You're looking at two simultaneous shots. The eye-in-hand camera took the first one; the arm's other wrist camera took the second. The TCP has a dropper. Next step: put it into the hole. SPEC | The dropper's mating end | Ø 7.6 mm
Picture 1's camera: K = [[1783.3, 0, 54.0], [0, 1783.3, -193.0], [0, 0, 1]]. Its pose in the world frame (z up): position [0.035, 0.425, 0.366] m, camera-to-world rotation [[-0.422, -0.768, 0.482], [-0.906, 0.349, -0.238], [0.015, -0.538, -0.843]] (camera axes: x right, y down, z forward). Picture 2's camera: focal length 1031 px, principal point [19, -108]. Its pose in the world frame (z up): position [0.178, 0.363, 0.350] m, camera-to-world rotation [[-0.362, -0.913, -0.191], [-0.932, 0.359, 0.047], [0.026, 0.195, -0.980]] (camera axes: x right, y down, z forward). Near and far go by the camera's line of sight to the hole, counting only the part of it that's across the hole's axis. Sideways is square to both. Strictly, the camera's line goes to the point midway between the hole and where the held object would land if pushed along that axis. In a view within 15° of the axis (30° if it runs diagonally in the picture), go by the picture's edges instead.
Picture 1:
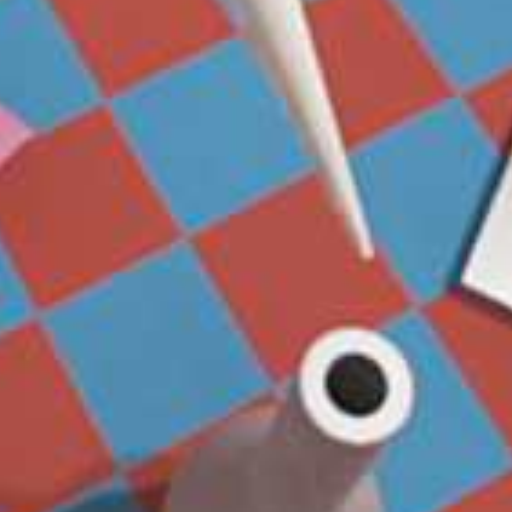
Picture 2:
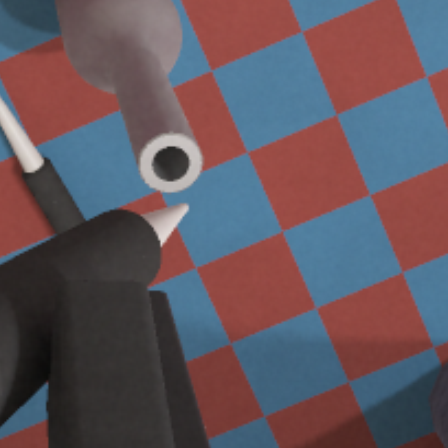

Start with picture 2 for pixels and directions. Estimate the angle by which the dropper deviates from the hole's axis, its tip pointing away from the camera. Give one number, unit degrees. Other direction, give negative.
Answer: 27

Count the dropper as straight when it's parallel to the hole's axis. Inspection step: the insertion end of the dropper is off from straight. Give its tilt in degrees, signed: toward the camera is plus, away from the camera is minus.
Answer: -27°

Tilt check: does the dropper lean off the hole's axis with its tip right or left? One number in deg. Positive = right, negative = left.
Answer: 11

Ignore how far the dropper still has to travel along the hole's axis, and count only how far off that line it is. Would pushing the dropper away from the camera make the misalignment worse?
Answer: No

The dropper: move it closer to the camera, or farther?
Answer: Farther
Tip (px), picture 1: [365, 252]
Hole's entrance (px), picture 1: [356, 384]
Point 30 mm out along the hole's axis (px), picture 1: [400, 311]
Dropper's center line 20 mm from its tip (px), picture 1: [318, 134]
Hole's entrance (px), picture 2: [170, 163]
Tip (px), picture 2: [184, 207]
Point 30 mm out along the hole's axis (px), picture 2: [198, 236]
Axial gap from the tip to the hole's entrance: 31 mm
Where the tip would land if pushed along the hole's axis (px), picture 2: [158, 136]
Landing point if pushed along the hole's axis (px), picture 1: [325, 333]

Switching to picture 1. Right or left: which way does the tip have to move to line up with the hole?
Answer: Right

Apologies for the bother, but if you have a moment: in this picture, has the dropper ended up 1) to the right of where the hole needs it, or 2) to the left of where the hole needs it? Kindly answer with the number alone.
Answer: 2
